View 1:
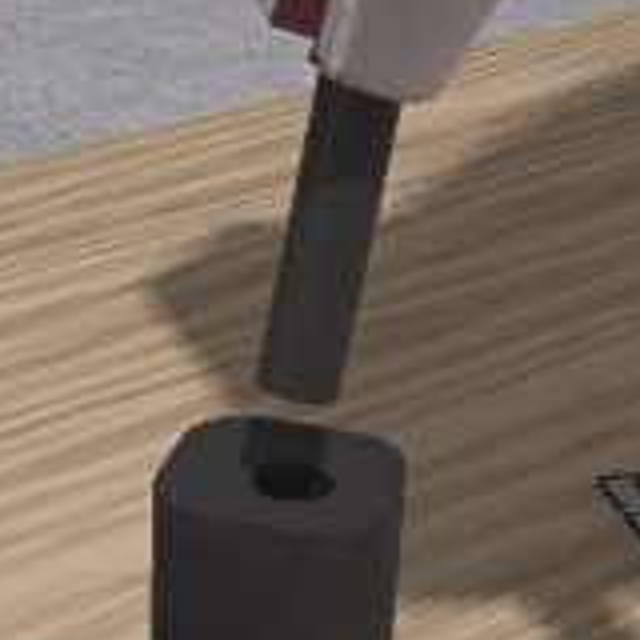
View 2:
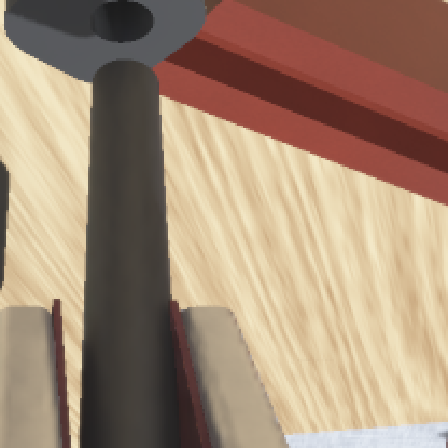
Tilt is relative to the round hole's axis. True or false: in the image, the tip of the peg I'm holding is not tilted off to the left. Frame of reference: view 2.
True
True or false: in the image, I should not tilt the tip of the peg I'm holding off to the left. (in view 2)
False
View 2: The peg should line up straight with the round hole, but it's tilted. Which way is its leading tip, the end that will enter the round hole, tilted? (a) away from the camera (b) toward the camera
a
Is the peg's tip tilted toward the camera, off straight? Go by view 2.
No.
